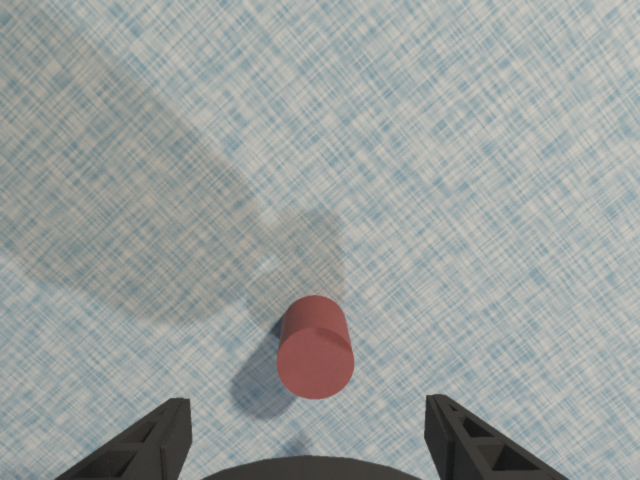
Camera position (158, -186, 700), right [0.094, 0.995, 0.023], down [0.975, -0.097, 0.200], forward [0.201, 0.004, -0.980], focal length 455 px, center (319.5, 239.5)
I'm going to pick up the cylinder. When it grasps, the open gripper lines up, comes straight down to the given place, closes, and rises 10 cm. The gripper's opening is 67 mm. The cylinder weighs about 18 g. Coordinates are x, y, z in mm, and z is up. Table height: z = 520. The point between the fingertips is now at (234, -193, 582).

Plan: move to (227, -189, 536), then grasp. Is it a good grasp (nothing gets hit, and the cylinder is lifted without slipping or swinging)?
Yes

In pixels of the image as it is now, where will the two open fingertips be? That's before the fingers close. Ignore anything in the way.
(230, 331) and (404, 329)

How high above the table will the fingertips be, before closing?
16 mm
